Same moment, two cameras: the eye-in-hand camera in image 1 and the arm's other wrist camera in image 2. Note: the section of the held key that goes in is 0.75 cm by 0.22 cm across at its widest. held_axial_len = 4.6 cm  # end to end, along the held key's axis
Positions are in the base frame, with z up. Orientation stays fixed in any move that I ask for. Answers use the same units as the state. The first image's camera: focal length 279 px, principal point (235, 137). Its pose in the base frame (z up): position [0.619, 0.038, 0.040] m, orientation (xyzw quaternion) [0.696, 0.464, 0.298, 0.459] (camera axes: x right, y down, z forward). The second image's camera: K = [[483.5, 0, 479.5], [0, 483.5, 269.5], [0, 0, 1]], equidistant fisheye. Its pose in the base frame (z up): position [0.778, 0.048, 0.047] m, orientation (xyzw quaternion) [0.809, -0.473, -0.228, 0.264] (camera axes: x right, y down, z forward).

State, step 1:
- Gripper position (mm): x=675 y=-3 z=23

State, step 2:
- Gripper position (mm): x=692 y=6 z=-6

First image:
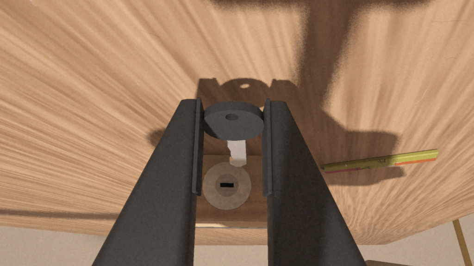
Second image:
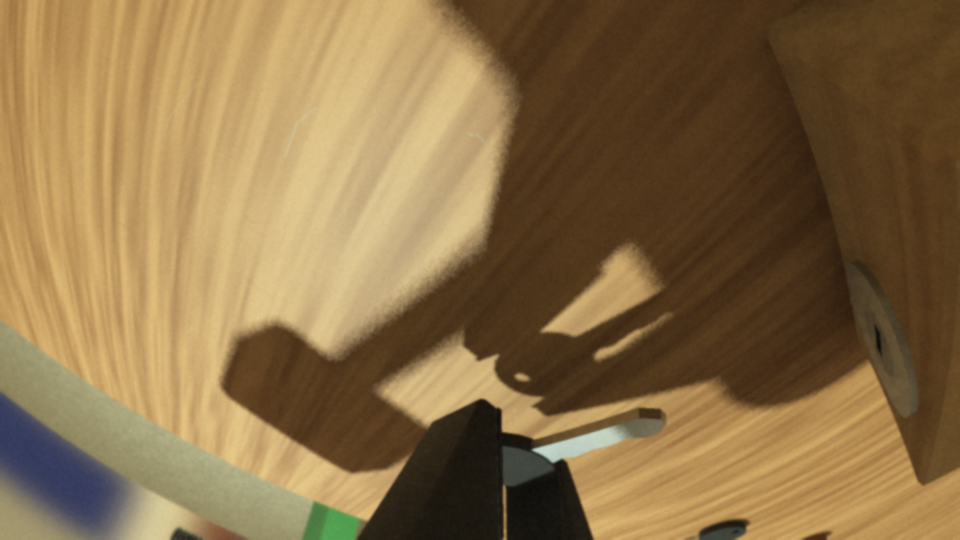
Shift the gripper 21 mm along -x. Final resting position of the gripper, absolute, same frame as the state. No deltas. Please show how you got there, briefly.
Now at x=692 y=6 z=-6
Move by x=-21 y=0 z=0
x: 692 - 21 = 671
y: 6 + 0 = 6
z: -6 + 0 = -6
=> x=671 y=6 z=-6
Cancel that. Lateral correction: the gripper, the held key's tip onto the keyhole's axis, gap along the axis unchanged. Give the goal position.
x=690 y=1 z=-6
